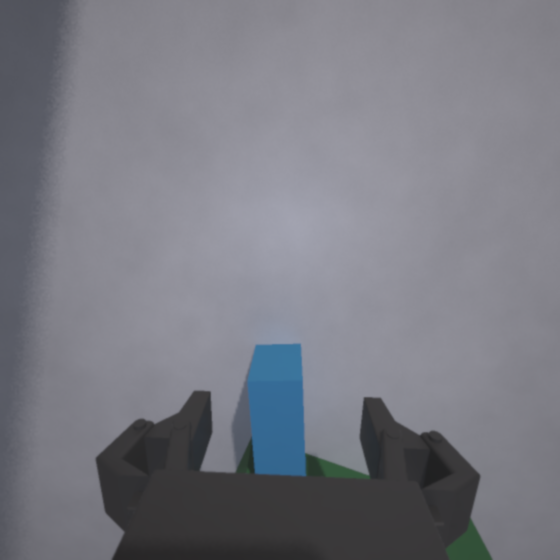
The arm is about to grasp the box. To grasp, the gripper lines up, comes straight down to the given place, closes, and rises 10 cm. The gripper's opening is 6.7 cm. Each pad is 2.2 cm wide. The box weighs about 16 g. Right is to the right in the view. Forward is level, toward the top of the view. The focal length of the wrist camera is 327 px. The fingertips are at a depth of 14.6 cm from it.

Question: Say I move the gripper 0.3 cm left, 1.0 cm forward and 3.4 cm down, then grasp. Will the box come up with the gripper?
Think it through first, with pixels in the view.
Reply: Open fingertips: [219, 353] and [344, 358]
Their height above the table: 2.0 cm
Way in: clear.
The fingers overlap it by 1.8 cm from their tips.
Width at the pads: 2.7 cm
Once gripped, the pads press on it head-on.
Weight: about 16 g
Center of mass: [279, 409], 3.0 cm horizontally from the middle of where it's gripped
The pads can hold that.
Answer: Yes.
